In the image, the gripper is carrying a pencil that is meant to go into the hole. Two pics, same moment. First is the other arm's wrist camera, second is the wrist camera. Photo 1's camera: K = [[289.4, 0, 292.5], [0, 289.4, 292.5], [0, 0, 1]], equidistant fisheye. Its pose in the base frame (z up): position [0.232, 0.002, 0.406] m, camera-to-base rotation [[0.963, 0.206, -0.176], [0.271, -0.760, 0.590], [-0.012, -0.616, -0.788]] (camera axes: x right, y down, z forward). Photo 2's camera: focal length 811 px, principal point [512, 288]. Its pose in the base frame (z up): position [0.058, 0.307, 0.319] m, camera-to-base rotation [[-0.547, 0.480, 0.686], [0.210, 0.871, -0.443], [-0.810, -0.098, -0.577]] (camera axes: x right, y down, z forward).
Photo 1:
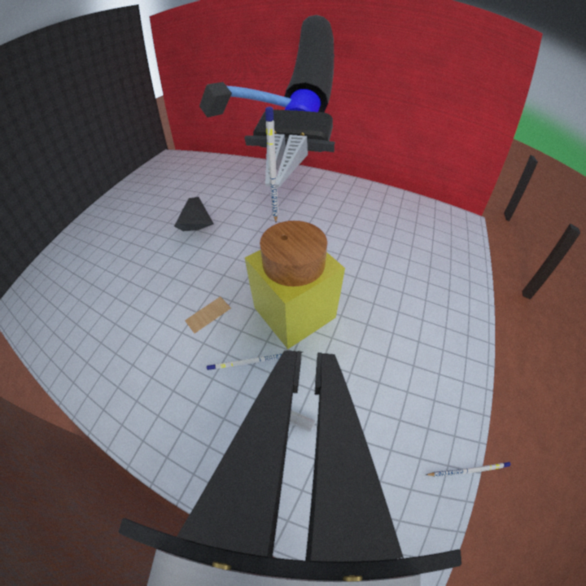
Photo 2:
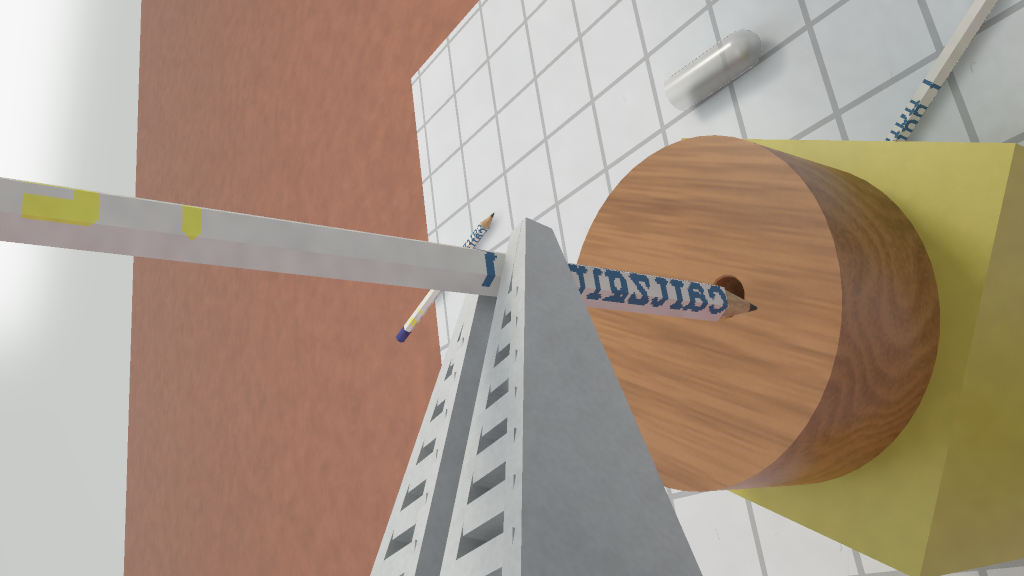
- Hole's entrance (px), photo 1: [284, 237]
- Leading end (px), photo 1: [276, 222]
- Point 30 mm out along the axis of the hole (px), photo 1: [283, 216]
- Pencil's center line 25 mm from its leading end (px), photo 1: [274, 205]
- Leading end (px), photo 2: [755, 308]
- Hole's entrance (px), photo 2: [726, 296]
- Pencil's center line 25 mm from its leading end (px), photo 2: [659, 295]
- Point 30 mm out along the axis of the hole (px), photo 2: [620, 281]
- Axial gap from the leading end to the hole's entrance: 11 mm
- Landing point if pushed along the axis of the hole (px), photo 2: [792, 313]
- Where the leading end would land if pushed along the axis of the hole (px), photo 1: [276, 230]
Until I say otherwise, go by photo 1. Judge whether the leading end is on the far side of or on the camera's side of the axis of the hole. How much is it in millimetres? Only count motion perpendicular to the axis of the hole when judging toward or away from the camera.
Far side, 14 mm
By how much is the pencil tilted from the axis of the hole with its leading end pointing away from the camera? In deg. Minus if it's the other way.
0
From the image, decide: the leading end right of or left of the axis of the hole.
Left
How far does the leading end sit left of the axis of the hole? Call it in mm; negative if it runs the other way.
9
